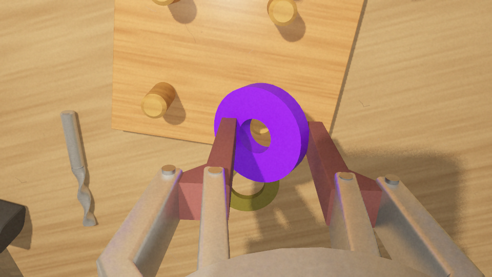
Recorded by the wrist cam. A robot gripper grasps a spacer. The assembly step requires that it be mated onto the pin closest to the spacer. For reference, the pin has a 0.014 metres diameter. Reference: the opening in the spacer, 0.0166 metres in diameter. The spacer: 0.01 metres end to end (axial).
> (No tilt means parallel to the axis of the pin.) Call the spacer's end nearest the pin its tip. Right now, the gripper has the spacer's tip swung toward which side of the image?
Right

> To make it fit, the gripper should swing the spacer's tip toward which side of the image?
Left

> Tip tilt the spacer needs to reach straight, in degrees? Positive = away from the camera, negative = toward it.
-5°

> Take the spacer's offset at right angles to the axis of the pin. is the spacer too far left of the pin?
no

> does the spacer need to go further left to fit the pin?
yes

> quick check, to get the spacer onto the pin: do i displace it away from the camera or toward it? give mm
away from the camera, 6.2 mm

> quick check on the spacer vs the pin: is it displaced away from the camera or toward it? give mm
toward the camera, 6.2 mm
